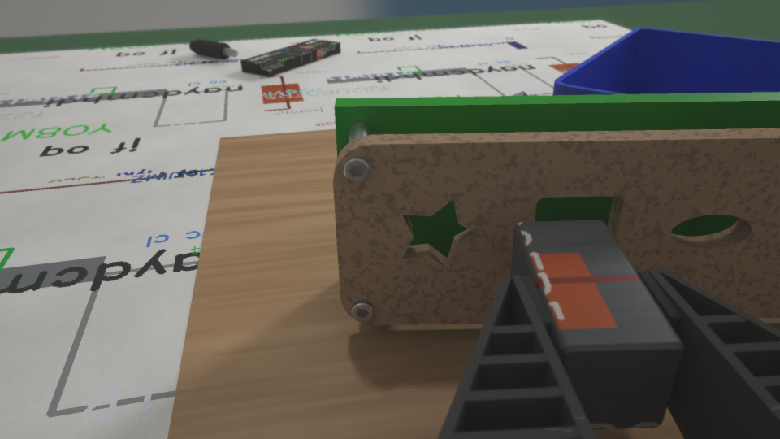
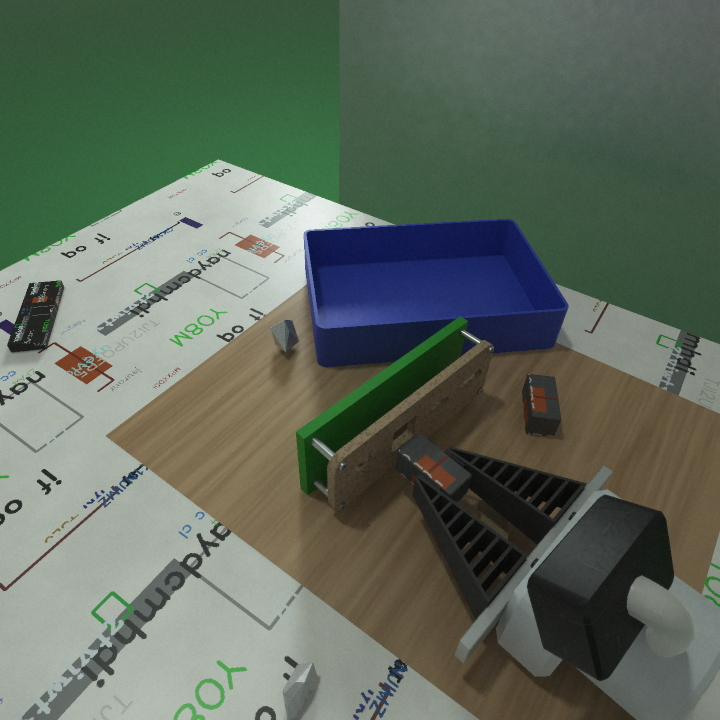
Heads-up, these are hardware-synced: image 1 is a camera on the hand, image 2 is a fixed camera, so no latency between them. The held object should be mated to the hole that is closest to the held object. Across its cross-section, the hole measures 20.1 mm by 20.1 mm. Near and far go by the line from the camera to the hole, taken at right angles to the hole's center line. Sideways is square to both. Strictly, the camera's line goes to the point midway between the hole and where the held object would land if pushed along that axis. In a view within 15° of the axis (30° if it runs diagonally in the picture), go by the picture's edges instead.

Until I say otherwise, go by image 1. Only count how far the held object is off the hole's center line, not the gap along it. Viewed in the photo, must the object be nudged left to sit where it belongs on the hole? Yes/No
No
